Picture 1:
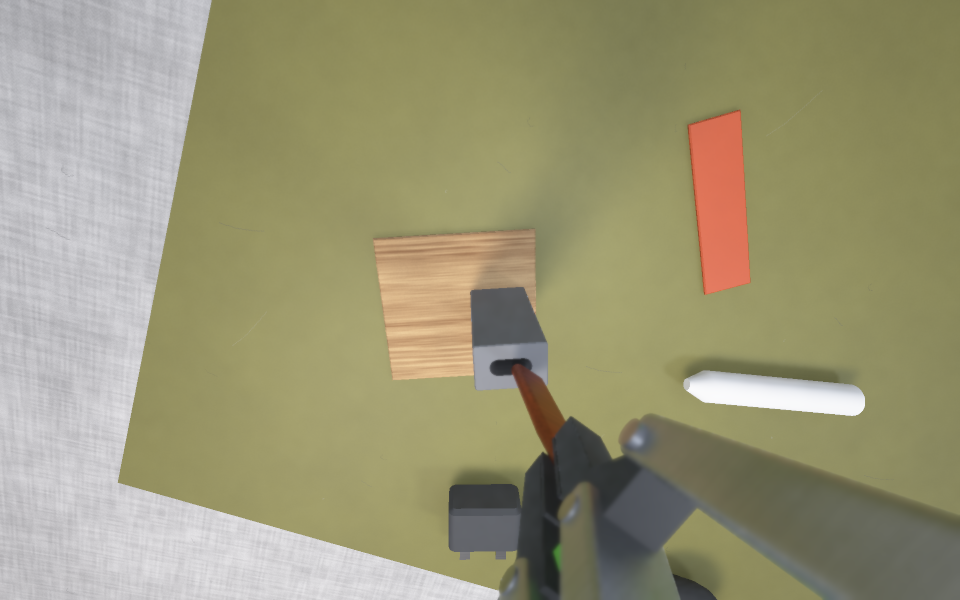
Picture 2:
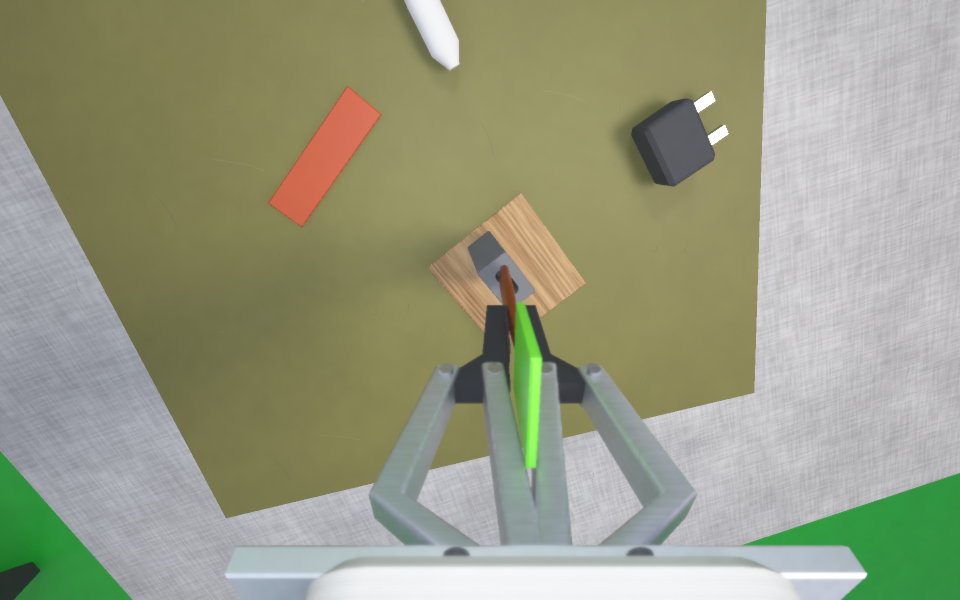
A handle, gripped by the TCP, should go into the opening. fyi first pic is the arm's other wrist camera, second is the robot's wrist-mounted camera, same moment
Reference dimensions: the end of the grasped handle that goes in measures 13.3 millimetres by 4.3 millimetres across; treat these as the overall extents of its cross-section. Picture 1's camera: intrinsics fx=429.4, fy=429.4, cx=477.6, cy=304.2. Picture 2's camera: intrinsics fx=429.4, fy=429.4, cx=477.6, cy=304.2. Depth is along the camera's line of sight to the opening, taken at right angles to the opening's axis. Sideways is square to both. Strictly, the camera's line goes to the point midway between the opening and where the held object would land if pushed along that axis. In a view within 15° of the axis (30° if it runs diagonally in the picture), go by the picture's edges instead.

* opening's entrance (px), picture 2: (507, 282)
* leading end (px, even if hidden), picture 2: (503, 275)
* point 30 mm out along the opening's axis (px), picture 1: (520, 414)
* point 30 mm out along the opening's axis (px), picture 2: (518, 301)
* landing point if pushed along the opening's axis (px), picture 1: (524, 368)

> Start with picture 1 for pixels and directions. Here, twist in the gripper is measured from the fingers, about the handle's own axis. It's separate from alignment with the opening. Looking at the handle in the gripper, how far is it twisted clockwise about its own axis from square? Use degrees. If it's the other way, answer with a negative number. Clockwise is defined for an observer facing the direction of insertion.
0
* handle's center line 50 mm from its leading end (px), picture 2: (510, 308)

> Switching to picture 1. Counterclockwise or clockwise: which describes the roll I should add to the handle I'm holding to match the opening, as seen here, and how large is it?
Counterclockwise, 38°.
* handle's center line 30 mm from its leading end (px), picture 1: (545, 413)

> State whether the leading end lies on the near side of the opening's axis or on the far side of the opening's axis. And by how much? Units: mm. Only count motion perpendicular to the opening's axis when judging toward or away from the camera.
far side, 2 mm

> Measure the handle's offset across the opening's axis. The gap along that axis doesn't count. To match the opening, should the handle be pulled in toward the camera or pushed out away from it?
Pulled in

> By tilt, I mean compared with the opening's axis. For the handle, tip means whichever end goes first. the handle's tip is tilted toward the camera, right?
no

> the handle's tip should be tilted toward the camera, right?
yes
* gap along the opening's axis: 2 mm
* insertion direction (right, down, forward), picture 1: [-0.03, -0.34, 0.94]
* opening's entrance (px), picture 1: (510, 367)

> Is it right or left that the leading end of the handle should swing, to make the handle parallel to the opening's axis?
right

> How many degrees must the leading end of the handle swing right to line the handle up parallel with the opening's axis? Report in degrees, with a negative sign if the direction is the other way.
5
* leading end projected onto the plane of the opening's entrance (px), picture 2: (502, 274)
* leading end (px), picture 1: (525, 371)

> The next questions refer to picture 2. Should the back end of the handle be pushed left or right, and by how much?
Right, 5°
